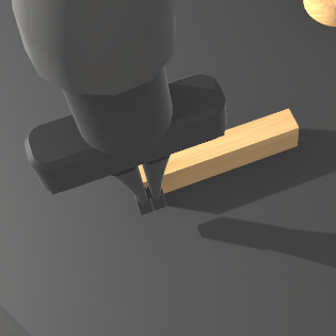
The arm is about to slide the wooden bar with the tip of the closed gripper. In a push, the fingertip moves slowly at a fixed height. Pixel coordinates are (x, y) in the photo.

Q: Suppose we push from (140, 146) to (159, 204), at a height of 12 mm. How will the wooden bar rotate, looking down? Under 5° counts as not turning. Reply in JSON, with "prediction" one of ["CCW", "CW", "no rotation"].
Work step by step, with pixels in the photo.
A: In the photo, it goes mostly down.
The center of mass is at (216, 154).
The push's line passes left of the center of mass.
Pushing down, left of the center of mass, turns it counterclockwise.
Answer: {"prediction": "CCW"}
